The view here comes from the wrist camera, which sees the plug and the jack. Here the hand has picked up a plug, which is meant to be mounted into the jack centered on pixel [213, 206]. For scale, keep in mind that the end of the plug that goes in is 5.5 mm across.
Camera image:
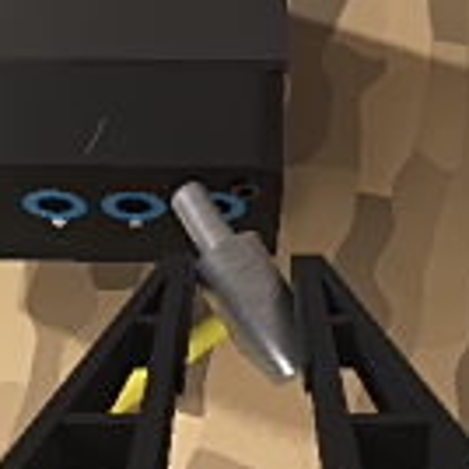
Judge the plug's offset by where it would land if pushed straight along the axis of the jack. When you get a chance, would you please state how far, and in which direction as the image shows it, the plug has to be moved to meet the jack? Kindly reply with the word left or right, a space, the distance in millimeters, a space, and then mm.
right 4 mm
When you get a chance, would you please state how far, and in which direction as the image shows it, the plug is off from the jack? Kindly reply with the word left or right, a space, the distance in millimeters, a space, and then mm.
left 4 mm
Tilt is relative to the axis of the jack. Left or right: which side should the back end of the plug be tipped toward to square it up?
Left
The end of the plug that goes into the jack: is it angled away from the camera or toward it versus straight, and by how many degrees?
Toward the camera, 5°
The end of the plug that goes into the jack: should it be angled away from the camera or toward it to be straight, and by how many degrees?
Away from the camera, 5°
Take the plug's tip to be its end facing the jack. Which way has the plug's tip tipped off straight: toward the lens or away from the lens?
Toward the lens, by 5°.
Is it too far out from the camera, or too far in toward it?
Too far in toward the camera, 10 mm.
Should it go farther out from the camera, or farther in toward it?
Farther out from the camera, 10 mm.
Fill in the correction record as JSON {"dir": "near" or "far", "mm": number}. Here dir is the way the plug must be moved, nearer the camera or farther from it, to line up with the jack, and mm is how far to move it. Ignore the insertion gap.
{"dir": "far", "mm": 10}
